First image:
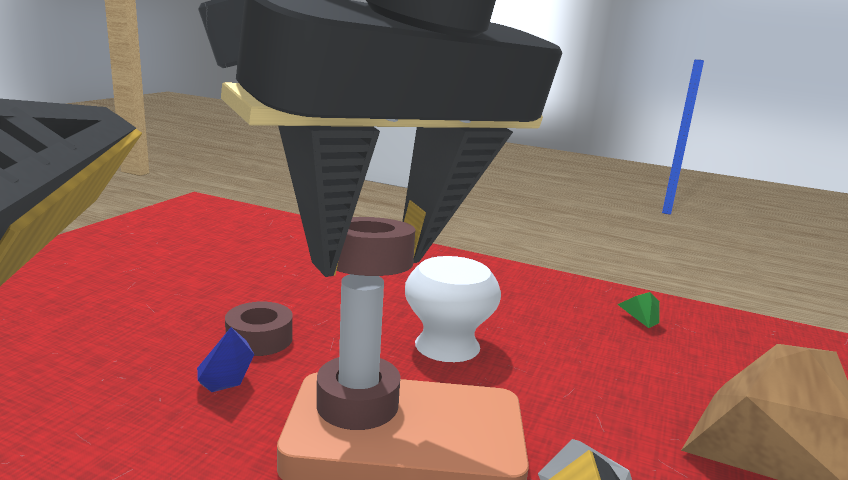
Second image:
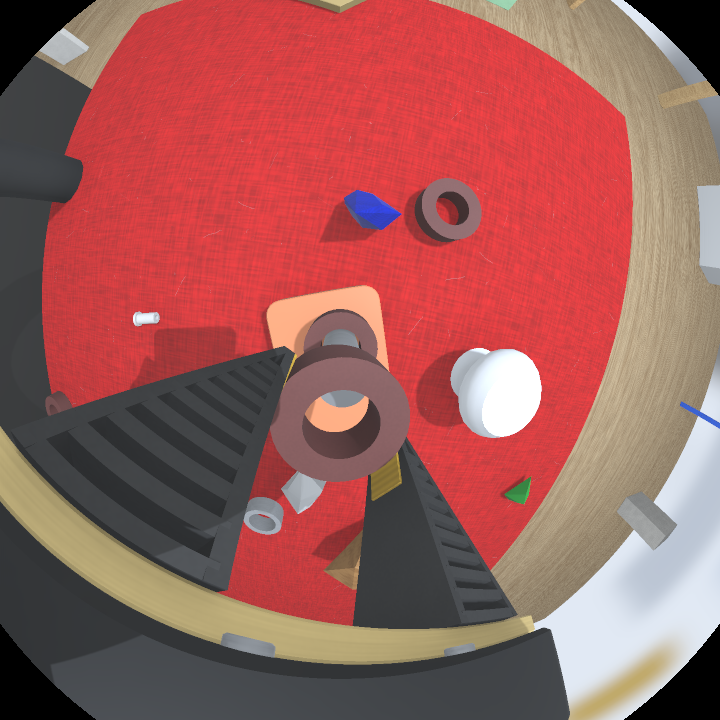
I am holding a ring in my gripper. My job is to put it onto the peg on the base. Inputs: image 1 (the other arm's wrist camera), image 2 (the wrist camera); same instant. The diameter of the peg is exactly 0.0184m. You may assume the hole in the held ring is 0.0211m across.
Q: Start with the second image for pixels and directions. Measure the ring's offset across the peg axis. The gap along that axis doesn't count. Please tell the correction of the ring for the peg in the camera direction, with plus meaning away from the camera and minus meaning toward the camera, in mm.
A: -3 mm

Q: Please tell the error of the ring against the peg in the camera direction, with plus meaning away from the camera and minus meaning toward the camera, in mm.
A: +3 mm

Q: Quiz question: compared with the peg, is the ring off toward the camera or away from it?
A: Away from it

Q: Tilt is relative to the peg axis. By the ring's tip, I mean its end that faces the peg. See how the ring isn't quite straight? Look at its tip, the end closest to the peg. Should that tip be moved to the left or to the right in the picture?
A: Right

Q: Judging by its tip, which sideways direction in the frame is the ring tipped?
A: Left

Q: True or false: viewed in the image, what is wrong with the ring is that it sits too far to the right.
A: False

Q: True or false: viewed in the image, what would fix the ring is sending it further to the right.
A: True
